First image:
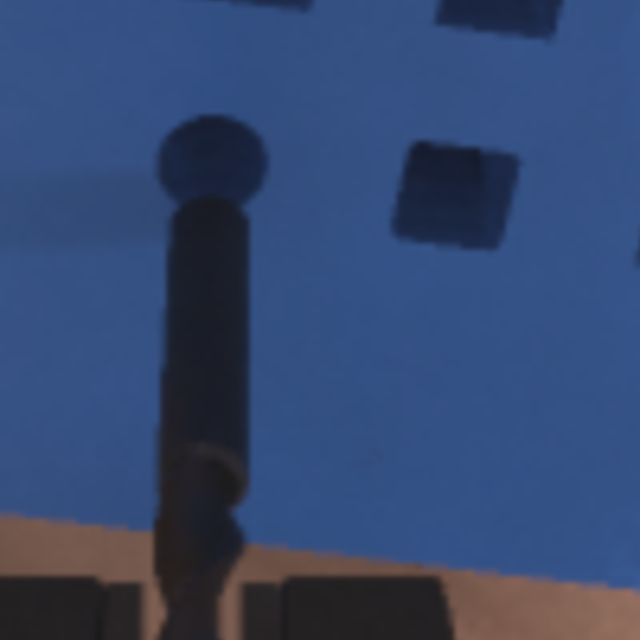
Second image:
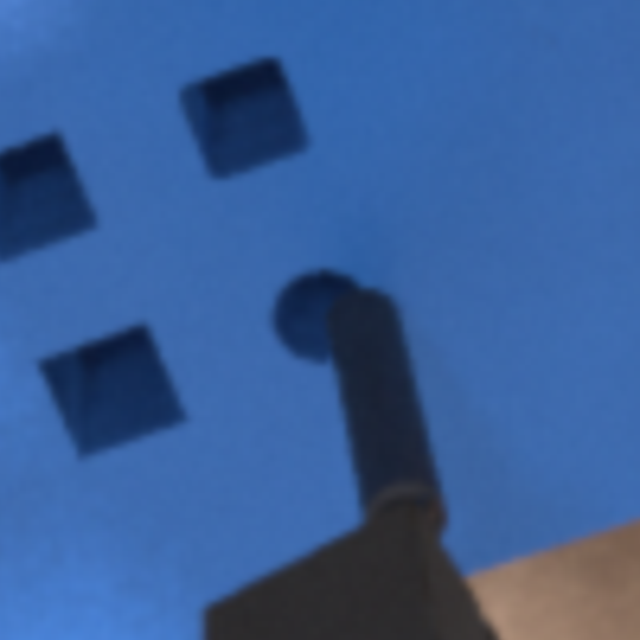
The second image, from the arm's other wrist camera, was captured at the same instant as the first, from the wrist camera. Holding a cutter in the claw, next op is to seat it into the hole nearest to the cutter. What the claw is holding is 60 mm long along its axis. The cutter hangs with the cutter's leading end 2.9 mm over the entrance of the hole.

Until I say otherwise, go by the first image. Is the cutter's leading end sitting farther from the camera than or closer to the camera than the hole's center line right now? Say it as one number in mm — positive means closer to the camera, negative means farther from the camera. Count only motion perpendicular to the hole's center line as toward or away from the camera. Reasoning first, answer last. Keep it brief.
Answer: The first image: leading end at [210, 226], hole at [212, 164]
The second image: leading end at [362, 318], hole at [323, 317]
Let g be the gap along the axis, d the offset away from the first image's camera, and s the offset to the right in the first image
s ≈ -0.4 mm
In the first image it looks 3.7 mm out along the axis: 0.5 g + 0.87 d = 3.7
In the second image it looks 0.5 mm out along the axis: 0.4 g - 0.39 d - 0.83 s = 0.5
Solving: g = 2.9 mm, d = 2.6 mm
=> -2.6
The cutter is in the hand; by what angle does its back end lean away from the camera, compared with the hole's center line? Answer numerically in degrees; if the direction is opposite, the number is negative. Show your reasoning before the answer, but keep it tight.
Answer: Leading end at [210, 226]
30 mm back along its center line: [200, 521]
If it were straight, that would be at [231, 522]
The difference has a component of 2.6 px closer to the camera
At about 15.75 px/mm, that's 2.6 / 15.75 = 0.2 mm
Its back end leans asin(0.2 / 30) = 0° that way
=> 0
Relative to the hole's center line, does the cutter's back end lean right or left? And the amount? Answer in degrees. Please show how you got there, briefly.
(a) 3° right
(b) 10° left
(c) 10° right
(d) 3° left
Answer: Leading end at [210, 226]
30 mm back along its center line: [200, 521]
If it were straight, that would be at [231, 522]
The difference has a component of 30.0 px left
At about 19.09 px/mm, that's 30.0 / 19.09 = 1.6 mm
Its back end leans asin(1.6 / 30) = 3° that way, so its leading end points right
=> d
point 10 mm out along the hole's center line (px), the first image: [218, 249]
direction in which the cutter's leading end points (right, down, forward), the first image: [0.02, -0.41, 0.91]
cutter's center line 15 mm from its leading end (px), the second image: [385, 425]
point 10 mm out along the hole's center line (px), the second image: [332, 379]
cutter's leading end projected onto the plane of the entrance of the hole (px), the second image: [359, 301]
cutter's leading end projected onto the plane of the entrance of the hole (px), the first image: [208, 202]
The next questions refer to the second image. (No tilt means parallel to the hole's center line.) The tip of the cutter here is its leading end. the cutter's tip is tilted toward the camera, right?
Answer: yes
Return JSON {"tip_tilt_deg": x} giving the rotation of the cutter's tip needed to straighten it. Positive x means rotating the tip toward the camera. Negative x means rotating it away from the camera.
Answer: {"tip_tilt_deg": -3}
